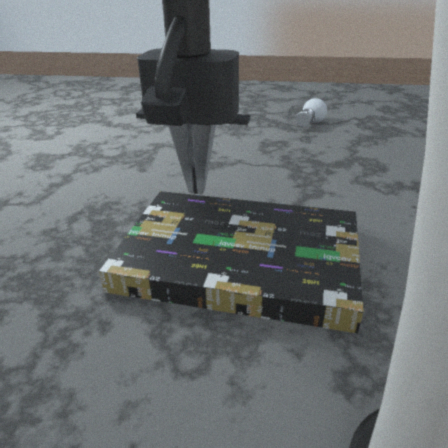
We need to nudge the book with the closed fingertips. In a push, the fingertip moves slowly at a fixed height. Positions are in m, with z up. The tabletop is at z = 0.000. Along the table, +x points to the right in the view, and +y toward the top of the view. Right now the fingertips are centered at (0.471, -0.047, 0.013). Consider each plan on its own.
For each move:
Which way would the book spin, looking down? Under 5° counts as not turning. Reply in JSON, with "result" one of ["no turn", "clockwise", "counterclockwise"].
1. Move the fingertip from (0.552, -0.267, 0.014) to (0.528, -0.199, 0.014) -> {"result": "no turn"}
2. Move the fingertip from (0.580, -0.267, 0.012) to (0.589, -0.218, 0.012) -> {"result": "counterclockwise"}
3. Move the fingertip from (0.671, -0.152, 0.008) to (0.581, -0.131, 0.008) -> {"result": "counterclockwise"}
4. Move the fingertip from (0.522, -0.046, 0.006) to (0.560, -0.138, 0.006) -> {"result": "clockwise"}
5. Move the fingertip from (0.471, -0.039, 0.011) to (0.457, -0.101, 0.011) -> {"result": "counterclockwise"}
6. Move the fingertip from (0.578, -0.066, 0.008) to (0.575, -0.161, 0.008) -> {"result": "clockwise"}
